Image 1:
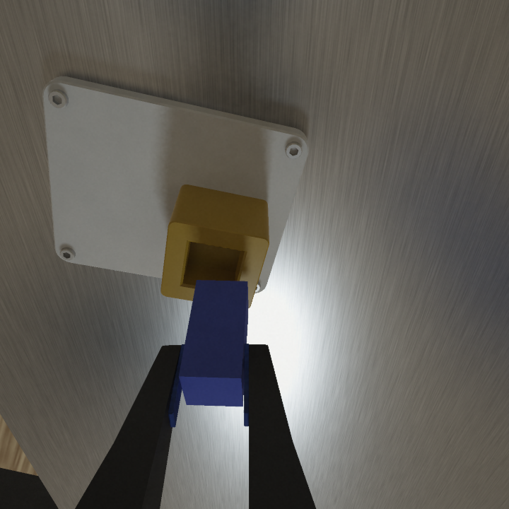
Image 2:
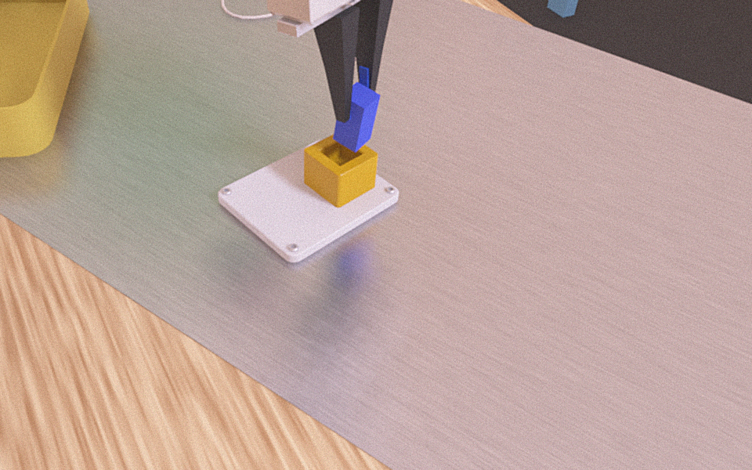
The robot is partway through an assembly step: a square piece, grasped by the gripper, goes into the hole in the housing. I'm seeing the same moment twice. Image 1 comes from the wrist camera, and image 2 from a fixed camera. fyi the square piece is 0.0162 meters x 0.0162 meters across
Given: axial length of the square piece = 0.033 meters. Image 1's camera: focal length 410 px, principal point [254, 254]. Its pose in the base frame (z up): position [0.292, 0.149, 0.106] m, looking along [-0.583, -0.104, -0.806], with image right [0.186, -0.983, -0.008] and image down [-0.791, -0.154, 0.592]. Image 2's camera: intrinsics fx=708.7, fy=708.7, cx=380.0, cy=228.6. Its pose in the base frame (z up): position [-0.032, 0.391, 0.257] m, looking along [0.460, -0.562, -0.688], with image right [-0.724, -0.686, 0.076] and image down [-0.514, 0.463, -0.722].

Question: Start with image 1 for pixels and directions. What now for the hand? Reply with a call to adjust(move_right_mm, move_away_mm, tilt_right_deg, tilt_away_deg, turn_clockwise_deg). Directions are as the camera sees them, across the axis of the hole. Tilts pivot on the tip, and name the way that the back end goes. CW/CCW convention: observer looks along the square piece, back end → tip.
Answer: adjust(-4.8, -3.7, 1, -8, 13)
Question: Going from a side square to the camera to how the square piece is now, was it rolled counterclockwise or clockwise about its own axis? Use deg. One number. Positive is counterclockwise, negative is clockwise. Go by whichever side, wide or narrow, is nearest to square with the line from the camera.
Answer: +7.7
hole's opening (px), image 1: [212, 269]
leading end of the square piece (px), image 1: [223, 297]
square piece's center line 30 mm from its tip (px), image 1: [213, 381]
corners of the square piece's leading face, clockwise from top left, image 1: [196, 280], [247, 281], [248, 312], [201, 311]
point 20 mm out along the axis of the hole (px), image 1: [206, 310]
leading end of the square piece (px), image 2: [351, 138]
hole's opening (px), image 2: [341, 151]
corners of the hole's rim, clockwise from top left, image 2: [319, 150], [342, 138], [362, 153], [340, 165]
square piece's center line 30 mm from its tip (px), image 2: [359, 99]
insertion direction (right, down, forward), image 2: [-0.08, 0.72, 0.69]
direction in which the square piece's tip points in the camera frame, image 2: [-0.18, 0.64, 0.75]
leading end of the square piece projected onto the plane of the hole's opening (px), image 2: [351, 151]
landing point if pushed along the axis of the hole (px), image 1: [225, 279]
